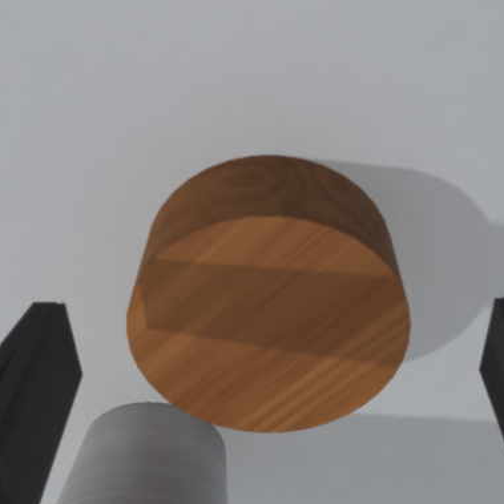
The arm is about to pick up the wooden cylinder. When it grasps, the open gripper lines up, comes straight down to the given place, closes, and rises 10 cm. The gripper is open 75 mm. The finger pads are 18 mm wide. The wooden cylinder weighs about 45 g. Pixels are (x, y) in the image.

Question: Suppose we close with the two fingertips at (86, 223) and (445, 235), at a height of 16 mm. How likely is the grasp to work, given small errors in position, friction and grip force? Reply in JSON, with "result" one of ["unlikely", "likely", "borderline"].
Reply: {"result": "borderline"}
